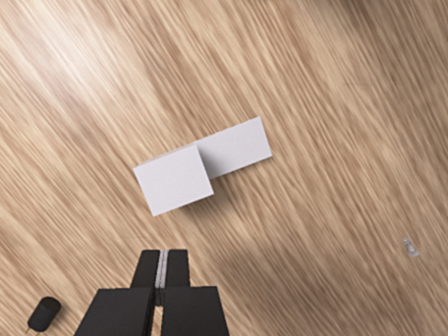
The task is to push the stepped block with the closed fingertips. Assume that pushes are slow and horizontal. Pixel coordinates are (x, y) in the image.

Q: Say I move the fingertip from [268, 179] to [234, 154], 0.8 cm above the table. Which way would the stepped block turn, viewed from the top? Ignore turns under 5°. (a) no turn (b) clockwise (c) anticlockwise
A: c
